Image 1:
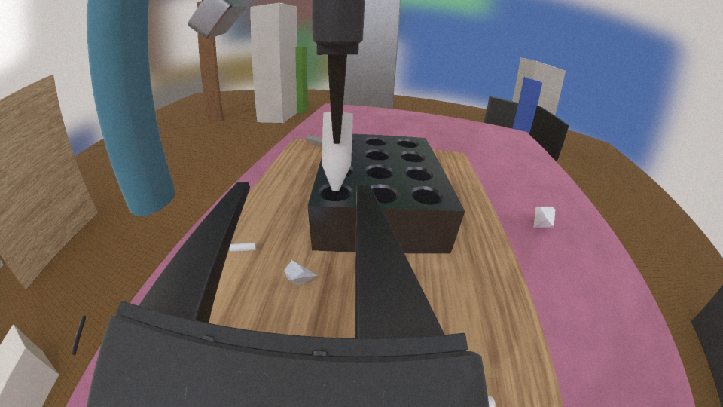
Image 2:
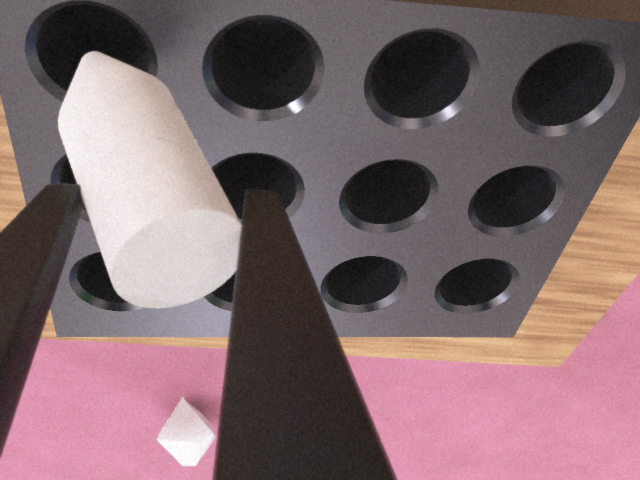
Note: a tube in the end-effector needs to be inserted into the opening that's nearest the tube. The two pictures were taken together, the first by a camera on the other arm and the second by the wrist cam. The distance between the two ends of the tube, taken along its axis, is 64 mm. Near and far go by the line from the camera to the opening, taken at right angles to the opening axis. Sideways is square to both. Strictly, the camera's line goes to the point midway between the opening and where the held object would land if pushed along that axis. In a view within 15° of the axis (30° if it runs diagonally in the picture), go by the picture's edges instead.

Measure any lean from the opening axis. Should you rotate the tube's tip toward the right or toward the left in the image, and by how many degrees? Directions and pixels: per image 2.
Toward the right, 19°
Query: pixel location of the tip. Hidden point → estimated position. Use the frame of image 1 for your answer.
(335, 190)
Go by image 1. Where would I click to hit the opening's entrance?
(335, 191)
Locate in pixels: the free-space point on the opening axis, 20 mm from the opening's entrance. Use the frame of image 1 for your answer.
(335, 170)
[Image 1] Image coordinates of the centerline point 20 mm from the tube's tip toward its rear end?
(336, 166)
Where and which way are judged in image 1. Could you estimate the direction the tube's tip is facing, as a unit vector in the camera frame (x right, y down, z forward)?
[-0.05, 0.97, 0.25]
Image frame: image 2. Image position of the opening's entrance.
(92, 60)
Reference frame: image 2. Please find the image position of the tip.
(94, 63)
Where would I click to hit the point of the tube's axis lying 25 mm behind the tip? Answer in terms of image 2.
(122, 127)
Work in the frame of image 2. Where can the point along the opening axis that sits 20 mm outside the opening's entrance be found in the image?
(80, 111)
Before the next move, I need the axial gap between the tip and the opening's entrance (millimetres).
1.2
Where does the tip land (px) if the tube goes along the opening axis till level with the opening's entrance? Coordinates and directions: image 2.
(94, 60)
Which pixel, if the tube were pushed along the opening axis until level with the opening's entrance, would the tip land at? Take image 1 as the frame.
(335, 191)
